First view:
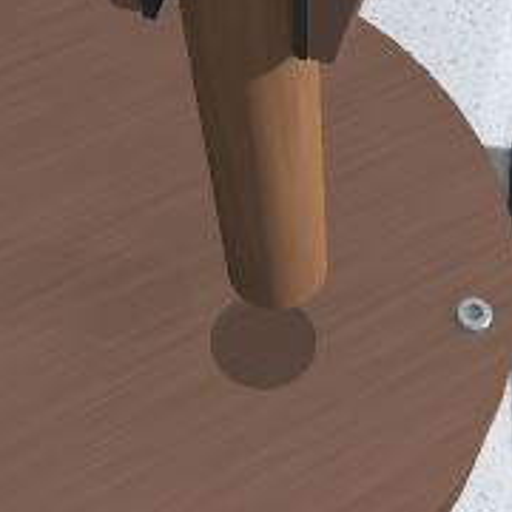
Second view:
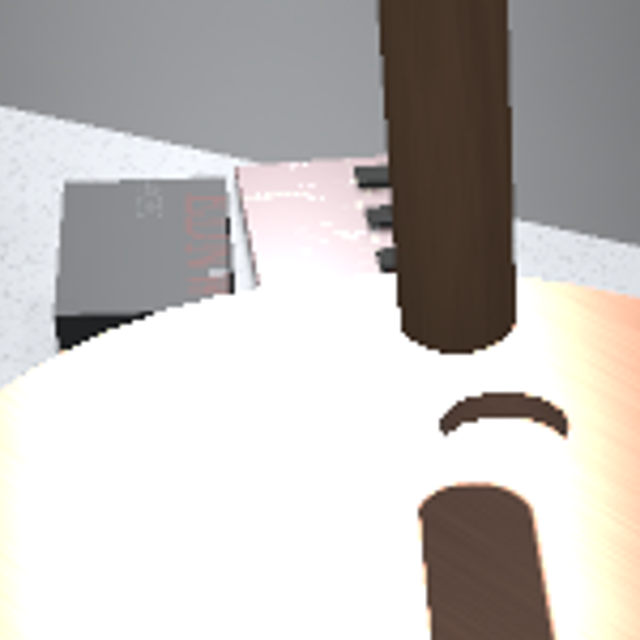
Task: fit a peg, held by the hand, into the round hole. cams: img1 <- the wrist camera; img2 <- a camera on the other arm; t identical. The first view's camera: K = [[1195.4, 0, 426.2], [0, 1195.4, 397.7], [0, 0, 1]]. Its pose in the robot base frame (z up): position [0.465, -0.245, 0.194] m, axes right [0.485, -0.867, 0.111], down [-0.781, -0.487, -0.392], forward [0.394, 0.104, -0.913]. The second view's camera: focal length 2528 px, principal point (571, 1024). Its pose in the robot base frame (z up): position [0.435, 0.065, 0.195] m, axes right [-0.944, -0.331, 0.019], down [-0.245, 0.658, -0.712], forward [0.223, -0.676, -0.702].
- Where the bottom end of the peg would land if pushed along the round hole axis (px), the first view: (277, 310)
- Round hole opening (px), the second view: (504, 425)
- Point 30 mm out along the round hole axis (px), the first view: (260, 243)
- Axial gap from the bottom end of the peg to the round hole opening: 13.3 mm
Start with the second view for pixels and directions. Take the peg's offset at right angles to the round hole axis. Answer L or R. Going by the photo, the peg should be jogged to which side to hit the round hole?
R
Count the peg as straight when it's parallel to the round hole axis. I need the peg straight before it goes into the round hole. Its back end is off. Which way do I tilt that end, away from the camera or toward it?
Away from the camera.
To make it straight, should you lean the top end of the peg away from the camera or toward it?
away
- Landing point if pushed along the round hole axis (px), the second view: (459, 420)
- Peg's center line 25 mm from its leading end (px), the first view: (266, 167)
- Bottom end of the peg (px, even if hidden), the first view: (277, 269)
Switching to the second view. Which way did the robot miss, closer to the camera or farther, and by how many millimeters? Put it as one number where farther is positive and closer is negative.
+1.1 mm
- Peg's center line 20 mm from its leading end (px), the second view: (451, 176)
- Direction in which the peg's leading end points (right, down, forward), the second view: [0.01, 0.67, 0.74]
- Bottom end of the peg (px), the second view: (458, 325)
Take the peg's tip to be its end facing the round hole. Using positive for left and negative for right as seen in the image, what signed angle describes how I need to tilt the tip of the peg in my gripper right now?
2°
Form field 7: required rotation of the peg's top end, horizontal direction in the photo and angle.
Right, 2°
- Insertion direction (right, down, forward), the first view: [-0.11, 0.39, 0.91]
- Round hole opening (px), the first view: (263, 341)
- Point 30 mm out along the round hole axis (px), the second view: (504, 202)
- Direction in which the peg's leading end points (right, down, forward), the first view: [-0.06, 0.43, 0.90]
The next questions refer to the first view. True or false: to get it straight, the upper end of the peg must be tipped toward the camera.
True
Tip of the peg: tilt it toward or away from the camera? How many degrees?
Away, 2°
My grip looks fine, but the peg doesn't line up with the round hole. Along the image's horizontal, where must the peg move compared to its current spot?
To the left of it.
